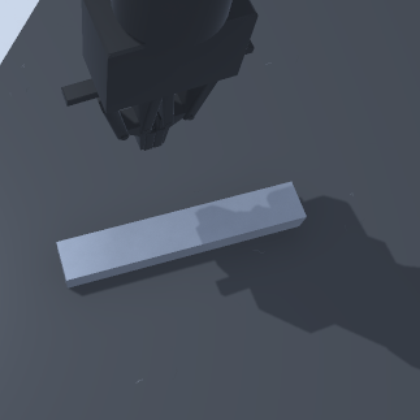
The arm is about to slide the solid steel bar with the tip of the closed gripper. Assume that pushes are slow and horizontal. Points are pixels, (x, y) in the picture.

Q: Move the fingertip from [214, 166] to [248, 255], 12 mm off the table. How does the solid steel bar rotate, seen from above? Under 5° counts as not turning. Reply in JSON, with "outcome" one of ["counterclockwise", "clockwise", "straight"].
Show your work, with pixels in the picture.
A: In the picture, it goes mostly down.
The center of mass is at [181, 233].
The push's line passes right of the center of mass.
Pushing down, right of the center of mass, turns it clockwise.
Answer: {"outcome": "clockwise"}
